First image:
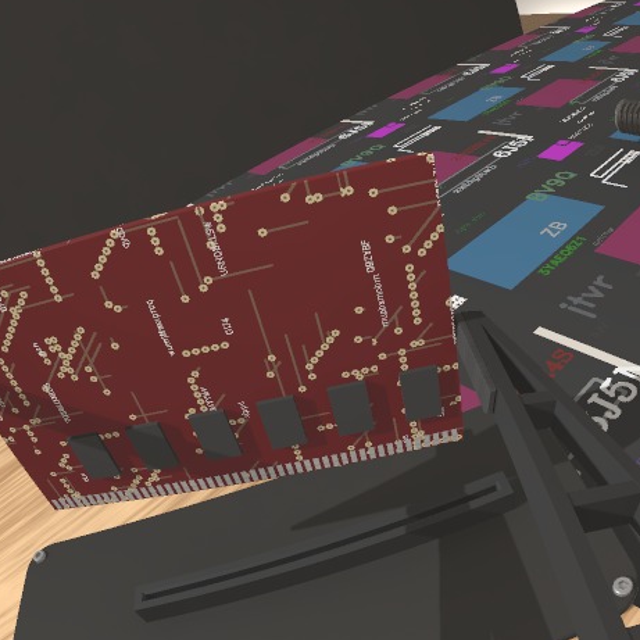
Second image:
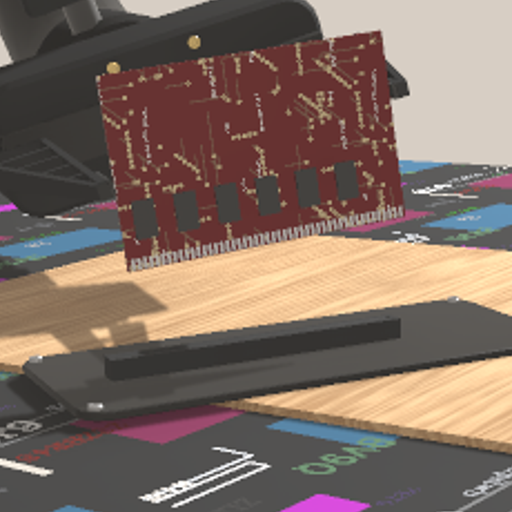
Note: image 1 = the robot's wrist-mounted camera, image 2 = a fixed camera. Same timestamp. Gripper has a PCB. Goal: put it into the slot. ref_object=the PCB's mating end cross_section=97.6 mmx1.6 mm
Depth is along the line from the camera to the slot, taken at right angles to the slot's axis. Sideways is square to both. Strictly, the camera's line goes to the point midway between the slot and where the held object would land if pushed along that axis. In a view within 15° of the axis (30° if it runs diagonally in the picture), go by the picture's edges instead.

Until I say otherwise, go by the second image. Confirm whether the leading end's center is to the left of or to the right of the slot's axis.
Right
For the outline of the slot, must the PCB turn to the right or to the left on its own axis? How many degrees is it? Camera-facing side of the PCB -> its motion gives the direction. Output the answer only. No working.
Right, 6°
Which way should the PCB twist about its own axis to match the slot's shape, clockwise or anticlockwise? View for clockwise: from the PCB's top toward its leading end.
Anticlockwise
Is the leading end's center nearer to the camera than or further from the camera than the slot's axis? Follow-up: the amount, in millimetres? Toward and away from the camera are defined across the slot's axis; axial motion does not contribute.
Further, 1.8 mm
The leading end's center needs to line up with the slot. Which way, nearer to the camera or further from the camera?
Nearer
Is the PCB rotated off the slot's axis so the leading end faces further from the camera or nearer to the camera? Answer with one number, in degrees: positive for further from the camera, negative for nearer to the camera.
1
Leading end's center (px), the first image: [244, 481]
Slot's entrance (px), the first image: [314, 550]
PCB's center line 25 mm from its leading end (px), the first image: [208, 399]
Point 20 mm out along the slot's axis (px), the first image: [287, 504]
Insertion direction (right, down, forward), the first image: [0.32, 0.79, 0.52]
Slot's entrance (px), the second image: [257, 336]
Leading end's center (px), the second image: [270, 243]
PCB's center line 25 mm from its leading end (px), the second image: [259, 170]
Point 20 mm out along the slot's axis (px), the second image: [254, 277]
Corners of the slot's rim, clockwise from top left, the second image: [122, 355], [380, 317], [382, 318], [124, 356]
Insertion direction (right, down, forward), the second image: [0.04, 0.99, 0.17]
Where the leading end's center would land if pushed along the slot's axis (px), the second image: [274, 334]
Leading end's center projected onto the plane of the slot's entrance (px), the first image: [291, 555]
